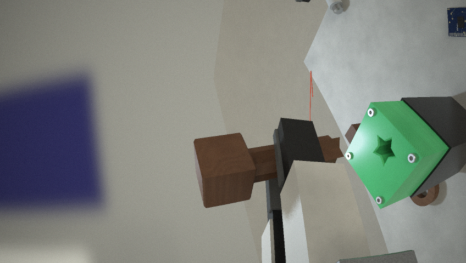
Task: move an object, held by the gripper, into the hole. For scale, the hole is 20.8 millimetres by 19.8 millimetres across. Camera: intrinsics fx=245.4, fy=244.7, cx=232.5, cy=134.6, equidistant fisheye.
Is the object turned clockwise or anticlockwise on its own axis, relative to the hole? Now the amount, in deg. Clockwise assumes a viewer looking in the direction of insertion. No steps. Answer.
0°

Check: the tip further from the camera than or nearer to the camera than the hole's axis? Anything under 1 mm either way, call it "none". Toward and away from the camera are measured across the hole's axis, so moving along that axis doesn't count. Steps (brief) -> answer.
Tip at (334, 149), hole at (384, 149)
Gap along the axis ≈ 42.2 mm
Pushed straight in, it lands at (376, 141)
Its miss has a component of 6.0 px further from the camera
Scale that way ≈ 0.95 px/mm
Offset = 6.0 / 0.95 = 6.3 mm
Answer: Further

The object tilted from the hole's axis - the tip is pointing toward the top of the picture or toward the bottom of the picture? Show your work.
Tip at (334, 149)
50 mm back along its center line: (264, 162)
If it were straight, that would be at (264, 160)
The difference has a component of 2.3 px toward the bottom of the picture
At about 1.73 px/mm, that's 2.3 / 1.73 = 1.3 mm
Its rear end leans asin(1.3 / 50) = 1° that way, so its tip points toward the top of the picture
Answer: Up
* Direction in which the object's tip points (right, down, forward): [0.96, -0.14, 0.24]
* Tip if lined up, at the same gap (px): (342, 159)
